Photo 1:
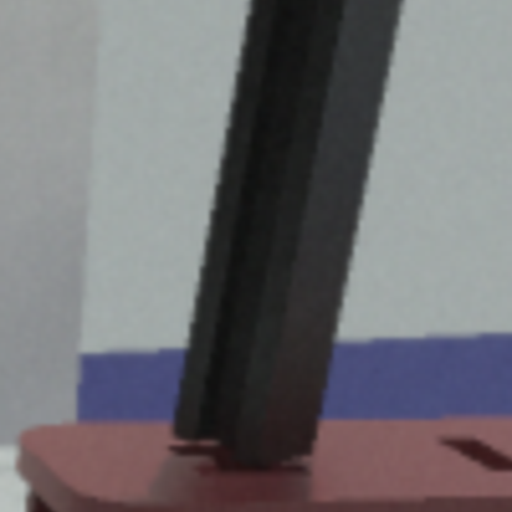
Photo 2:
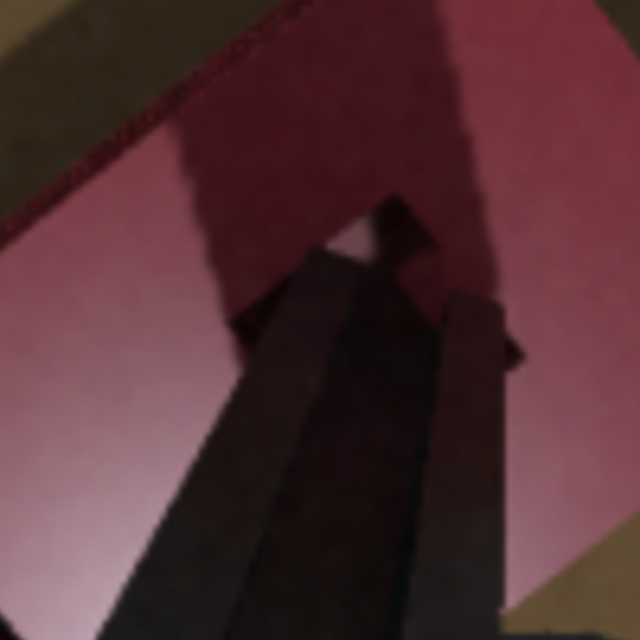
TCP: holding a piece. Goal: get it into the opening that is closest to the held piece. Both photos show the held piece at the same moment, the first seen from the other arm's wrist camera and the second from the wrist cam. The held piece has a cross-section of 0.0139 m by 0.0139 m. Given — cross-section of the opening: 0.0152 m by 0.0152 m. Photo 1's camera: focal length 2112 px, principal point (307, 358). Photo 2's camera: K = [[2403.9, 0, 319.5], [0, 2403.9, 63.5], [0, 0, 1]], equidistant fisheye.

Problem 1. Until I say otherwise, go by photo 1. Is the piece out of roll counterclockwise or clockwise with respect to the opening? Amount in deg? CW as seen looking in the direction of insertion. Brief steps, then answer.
Across its tip, its midline runs from (200, 430) to (285, 461)
Matched to the opening, that would run from (224, 429) to (260, 462)
So it's rolled about 35° counterclockwise
Final answer: 35° counterclockwise
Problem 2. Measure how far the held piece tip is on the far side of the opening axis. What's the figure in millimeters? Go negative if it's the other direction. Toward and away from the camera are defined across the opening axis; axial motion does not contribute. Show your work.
Tip at (242, 445), opening at (237, 459)
Gap along the axis ≈ 1.6 mm
Pushed straight in, it lands at (241, 456)
Its miss has a component of 2.7 px to the far side
Scale that way ≈ 1.78 px/mm
Offset = 2.7 / 1.78 = 1.5 mm
Final answer: +1.5
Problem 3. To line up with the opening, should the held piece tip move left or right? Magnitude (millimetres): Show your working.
Tip at (242, 445), opening at (237, 459)
Gap along the axis ≈ 1.6 mm
Pushed straight in, it lands at (241, 456)
Its miss has a component of 3.3 px right
Scale that way ≈ 7.53 px/mm
Offset = 3.3 / 7.53 = 0.4 mm
Final answer: 0.4 mm left
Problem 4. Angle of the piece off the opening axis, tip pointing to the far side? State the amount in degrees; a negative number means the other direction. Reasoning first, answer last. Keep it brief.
If it were straight, the piece would be seen about 77° from end-on
It's seen about 75° from end-on
Its rear end leans 77 - 75 = 2° to the near side, so its tip points to the far side
Final answer: +2
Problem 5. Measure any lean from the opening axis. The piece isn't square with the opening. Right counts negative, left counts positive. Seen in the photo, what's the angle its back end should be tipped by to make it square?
6°
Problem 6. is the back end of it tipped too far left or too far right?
right
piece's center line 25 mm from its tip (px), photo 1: (276, 263)
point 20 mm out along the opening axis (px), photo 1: (249, 310)
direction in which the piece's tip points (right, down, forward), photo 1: [-0.19, 0.96, 0.22]
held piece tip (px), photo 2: (378, 368)
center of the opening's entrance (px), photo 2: (377, 341)
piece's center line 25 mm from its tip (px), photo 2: (356, 450)
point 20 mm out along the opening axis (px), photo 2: (397, 402)
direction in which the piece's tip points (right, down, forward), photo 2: [0.08, -0.07, 0.99]
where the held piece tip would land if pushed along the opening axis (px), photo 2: (377, 363)
